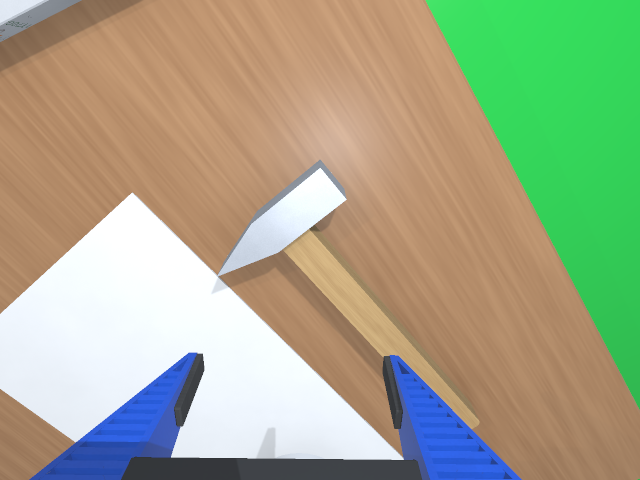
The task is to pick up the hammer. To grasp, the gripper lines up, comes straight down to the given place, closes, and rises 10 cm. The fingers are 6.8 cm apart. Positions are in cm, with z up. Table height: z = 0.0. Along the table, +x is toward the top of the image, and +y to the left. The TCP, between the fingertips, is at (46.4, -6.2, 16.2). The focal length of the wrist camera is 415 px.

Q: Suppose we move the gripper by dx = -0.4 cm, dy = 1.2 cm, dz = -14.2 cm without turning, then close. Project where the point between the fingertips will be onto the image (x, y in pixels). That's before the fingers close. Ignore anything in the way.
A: (287, 235)

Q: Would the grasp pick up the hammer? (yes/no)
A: no

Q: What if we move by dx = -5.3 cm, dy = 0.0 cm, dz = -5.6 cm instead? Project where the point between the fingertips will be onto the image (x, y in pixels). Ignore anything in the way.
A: (301, 375)

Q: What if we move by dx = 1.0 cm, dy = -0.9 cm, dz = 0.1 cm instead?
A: (315, 341)

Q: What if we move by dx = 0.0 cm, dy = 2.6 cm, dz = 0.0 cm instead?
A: (226, 362)

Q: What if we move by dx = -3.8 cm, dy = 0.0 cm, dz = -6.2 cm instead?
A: (301, 344)

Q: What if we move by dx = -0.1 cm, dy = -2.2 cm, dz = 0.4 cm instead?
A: (351, 371)

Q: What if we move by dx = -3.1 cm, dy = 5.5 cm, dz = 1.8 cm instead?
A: (142, 464)

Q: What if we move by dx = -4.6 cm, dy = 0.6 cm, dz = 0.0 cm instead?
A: (281, 451)

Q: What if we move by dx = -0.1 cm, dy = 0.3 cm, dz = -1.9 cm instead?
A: (288, 335)
